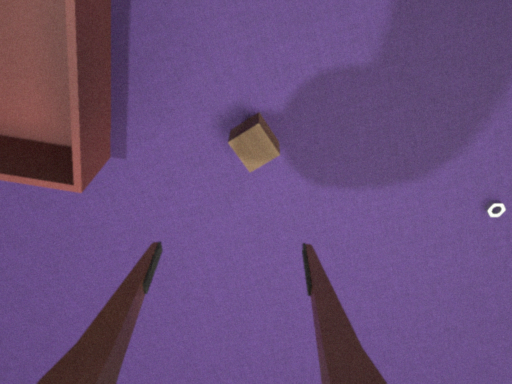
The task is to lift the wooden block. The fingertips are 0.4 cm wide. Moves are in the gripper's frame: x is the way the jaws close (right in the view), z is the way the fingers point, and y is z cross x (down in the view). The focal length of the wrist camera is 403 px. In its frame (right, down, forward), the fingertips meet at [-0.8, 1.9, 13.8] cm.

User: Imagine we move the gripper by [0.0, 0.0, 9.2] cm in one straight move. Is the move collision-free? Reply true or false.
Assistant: true

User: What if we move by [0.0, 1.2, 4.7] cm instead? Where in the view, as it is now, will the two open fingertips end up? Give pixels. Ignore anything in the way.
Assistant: [187, 205] and [291, 206]

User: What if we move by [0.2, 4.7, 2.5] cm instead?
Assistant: [190, 296] and [296, 297]

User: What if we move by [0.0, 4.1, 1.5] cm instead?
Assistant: [180, 302] and [293, 303]

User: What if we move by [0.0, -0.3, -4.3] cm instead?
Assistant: [121, 342] and [317, 344]

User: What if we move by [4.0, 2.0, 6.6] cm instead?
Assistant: [273, 200] and [368, 200]

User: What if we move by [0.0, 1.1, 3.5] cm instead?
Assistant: [182, 219] and [294, 220]

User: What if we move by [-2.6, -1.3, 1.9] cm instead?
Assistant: [100, 185] and [230, 187]
